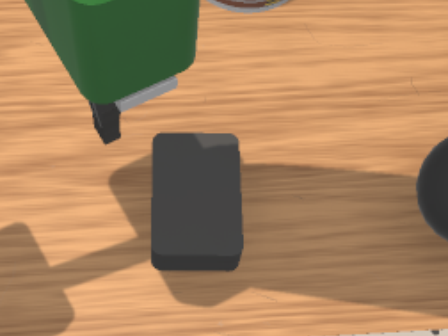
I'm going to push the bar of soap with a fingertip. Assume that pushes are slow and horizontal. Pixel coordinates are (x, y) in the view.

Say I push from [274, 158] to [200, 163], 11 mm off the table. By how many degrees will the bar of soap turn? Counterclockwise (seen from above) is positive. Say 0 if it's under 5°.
27
